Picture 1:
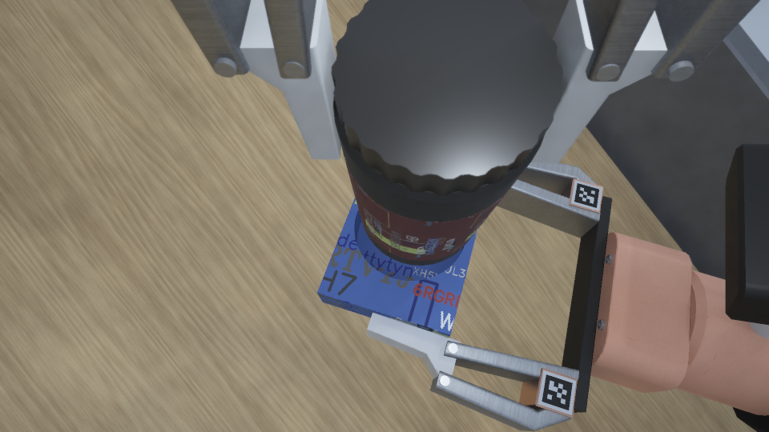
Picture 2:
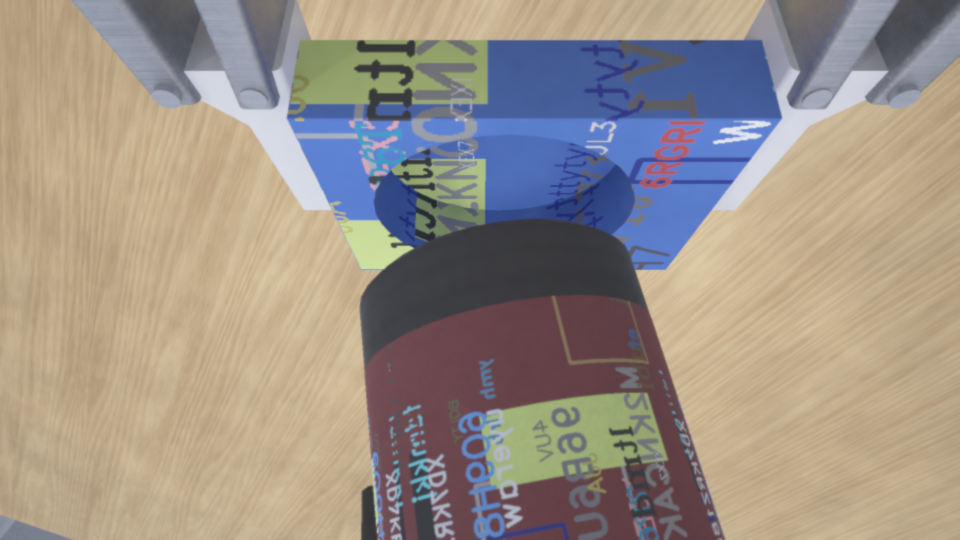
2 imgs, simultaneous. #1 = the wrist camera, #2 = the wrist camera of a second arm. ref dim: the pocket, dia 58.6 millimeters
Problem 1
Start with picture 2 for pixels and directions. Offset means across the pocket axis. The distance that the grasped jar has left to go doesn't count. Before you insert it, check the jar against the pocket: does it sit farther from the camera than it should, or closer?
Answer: Closer
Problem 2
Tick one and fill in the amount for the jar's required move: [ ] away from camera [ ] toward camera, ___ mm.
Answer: Away from camera, 3.0 mm
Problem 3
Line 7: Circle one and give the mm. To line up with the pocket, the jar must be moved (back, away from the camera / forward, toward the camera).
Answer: Back, away from the camera, 3.0 mm
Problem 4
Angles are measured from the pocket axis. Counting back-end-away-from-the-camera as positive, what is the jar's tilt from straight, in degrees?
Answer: -3 degrees
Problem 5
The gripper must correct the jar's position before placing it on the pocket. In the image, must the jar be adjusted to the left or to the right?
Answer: To the right
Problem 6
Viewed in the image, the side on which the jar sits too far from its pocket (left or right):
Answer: Left
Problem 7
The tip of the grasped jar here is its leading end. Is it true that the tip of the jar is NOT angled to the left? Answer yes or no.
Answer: no
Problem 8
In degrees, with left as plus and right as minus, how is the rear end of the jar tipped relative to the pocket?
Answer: -10°
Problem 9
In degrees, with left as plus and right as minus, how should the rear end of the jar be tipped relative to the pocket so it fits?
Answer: +10°
